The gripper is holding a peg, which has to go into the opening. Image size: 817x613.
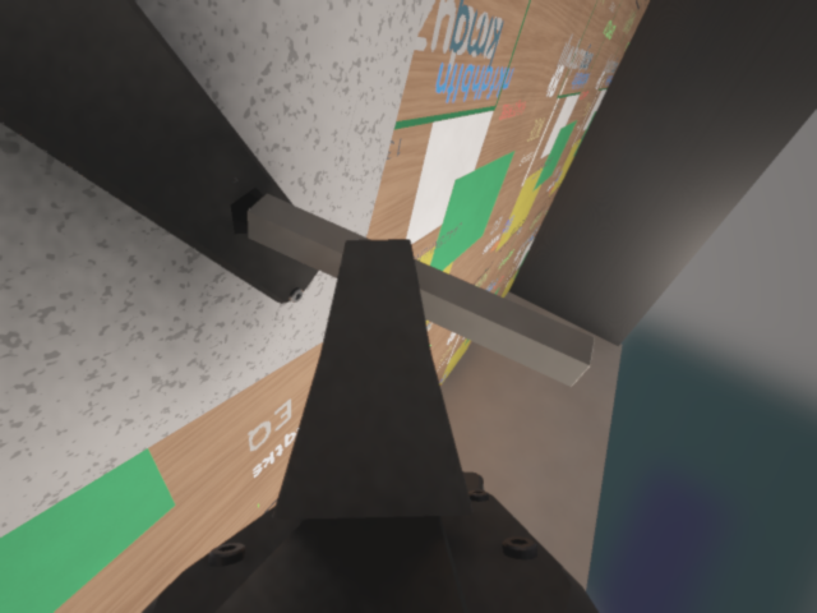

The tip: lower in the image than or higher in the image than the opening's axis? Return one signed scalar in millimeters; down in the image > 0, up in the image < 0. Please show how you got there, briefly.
Tip at (261, 217), opening at (251, 213)
Gap along the axis ≈ 3.2 mm
Pushed straight in, it lands at (252, 212)
Its miss has a component of 1.2 px up in the image
Scale that way ≈ 4.01 px/mm
Offset = 1.2 / 4.01 = 0.3 mm
So: -0.3
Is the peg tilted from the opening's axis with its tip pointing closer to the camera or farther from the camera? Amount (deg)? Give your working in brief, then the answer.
If it were straight, the peg would be seen about 47° from end-on
It's seen about 57° from end-on
Its rear end leans 57 - 47 = 10° farther from the camera, so its tip points closer to the camera
So: Closer, 10°
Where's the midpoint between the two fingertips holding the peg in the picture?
(381, 258)
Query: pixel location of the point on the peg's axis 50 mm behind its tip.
(446, 300)
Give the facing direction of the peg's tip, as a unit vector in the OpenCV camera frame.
[-0.90, -0.41, 0.12]
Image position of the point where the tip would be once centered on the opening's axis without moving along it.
(260, 218)
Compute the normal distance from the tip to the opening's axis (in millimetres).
0.3 mm
